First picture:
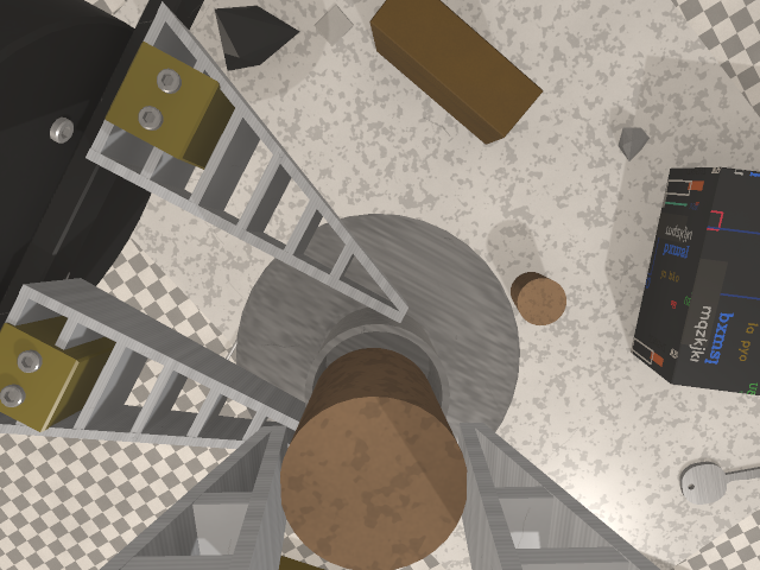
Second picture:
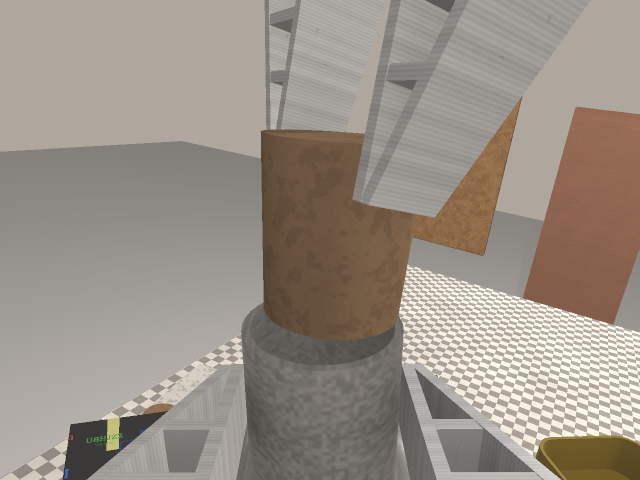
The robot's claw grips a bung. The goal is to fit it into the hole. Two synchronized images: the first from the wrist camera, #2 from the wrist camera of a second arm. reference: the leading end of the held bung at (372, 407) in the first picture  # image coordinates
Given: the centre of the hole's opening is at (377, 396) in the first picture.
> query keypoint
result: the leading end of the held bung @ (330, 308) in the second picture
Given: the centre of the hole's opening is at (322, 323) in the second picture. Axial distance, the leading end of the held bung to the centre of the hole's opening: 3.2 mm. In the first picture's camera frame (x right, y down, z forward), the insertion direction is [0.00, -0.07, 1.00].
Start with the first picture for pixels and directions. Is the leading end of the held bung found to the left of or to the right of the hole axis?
Left
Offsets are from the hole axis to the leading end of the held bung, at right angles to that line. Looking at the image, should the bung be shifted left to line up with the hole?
No
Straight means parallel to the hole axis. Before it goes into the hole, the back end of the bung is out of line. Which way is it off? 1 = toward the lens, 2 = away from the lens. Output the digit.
2
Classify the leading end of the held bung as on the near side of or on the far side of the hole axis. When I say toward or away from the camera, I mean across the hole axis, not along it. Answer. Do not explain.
Far side
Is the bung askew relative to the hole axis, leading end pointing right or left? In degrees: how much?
1° left
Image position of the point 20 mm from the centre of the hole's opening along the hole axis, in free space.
(376, 429)
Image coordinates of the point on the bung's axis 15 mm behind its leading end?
(373, 440)
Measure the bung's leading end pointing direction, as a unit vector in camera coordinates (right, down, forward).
[-0.02, -0.17, 0.99]
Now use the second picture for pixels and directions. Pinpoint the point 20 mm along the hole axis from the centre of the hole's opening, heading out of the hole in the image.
(322, 217)
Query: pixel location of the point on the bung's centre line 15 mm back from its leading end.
(337, 226)
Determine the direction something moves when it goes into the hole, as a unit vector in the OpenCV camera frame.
[0.00, 0.94, 0.33]
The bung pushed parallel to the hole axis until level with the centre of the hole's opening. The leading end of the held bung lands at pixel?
(330, 324)
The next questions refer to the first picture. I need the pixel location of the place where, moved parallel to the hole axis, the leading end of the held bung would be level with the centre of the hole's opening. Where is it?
(373, 402)
